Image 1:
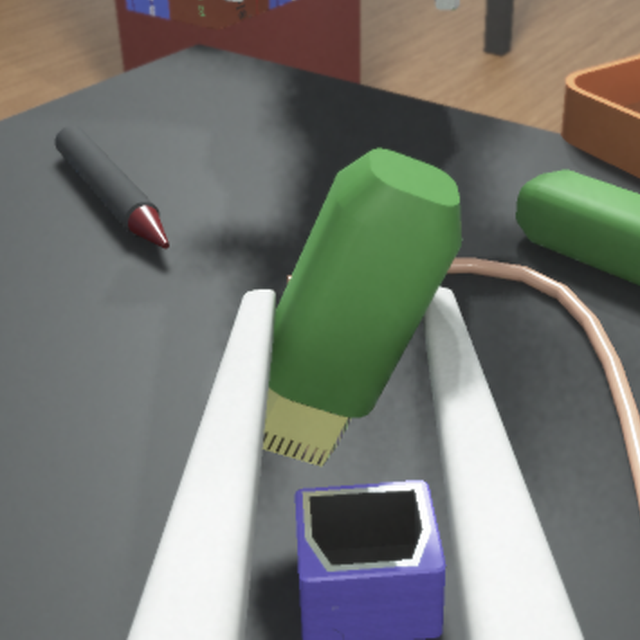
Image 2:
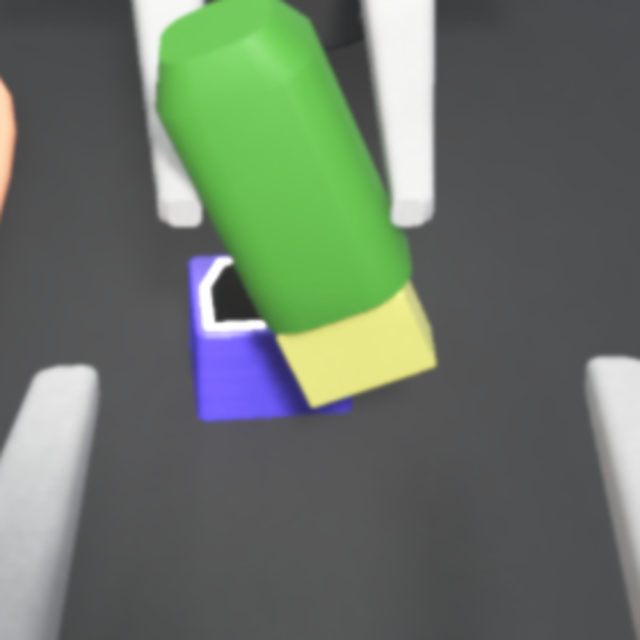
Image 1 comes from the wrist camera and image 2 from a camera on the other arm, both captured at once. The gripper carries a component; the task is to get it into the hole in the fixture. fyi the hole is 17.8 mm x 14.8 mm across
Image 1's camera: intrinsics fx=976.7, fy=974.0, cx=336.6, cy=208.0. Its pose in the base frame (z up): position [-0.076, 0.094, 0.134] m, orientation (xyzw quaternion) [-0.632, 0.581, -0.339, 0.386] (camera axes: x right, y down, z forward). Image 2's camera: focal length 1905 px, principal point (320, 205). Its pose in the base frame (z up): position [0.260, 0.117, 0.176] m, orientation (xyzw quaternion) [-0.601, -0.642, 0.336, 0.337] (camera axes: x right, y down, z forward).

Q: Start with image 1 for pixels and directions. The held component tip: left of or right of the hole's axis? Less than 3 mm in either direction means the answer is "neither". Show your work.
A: Lower end at (290, 428), hole at (367, 526)
Gap along the axis ≈ 3.5 mm
Pushed straight in, it lands at (290, 443)
Its miss has a component of 73.2 px left
Scale that way ≈ 5.92 px/mm
Offset = 73.2 / 5.92 = 12.4 mm
So: left

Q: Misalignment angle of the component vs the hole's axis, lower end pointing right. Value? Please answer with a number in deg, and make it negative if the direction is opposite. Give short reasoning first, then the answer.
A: Lower end at (290, 428)
50 mm back along its center line: (404, 197)
If it were straight, that would be at (276, 175)
The difference has a component of 127.5 px right
At about 6.55 px/mm, that's 127.5 / 6.55 = 19.5 mm
Its top leans asin(19.5 / 50) = 23° that way, so its lower end points left
So: -23

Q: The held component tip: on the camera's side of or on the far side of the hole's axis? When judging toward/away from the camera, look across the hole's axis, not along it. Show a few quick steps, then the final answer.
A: Image 1: lower end at (290, 428), hole at (367, 526)
Image 2: lower end at (370, 354), hole at (270, 291)
Let g be the gap along the axis, d the offset away from image 1's camera, and s the offset to the right in image 1
s ≈ -12.4 mm
In image 1 it looks 16.4 mm out along the axis: 0.69 g + 0.72 d + 0.04 s = 16.4
In image 2 it looks -8.4 mm out along the axis: 0.81 g - 0.58 d - 0.04 s = -8.4
Solving: g = 3.5 mm, d = 20.2 mm
So: far side

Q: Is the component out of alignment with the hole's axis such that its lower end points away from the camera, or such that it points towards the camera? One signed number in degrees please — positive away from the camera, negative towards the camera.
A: +1
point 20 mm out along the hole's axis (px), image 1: (366, 430)
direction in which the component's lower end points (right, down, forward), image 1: [-0.37, 0.81, 0.45]
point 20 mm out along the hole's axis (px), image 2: (272, 173)
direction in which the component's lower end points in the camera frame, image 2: [0.36, 0.78, 0.52]
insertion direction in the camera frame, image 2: [-0.03, 0.84, 0.55]
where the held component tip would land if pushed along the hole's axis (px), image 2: (369, 375)
